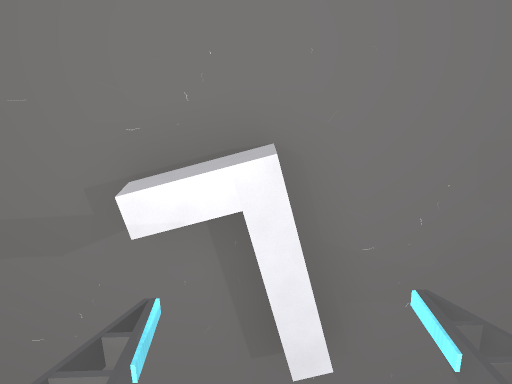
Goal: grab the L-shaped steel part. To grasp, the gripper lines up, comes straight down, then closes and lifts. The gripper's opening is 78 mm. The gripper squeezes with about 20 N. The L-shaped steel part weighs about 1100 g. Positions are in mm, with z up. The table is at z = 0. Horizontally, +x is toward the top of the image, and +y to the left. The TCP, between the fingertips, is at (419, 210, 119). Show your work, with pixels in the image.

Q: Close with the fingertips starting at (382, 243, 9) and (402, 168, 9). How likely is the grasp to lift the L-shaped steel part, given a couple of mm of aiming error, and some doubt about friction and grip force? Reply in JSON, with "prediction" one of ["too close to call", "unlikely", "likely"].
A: Open fingertips: (211, 253) and (341, 220)
Their height above the table: 9 mm
Way in: clear.
The fingers overlap it by 18 mm from their tips.
Width at the pads: 24 mm
Once gripped, the pads press on it head-on.
Weight: about 1100 g
Center of mass: (254, 245), 13 mm horizontally from the middle of where it's gripped
The pads can hold that.
Answer: {"prediction": "likely"}
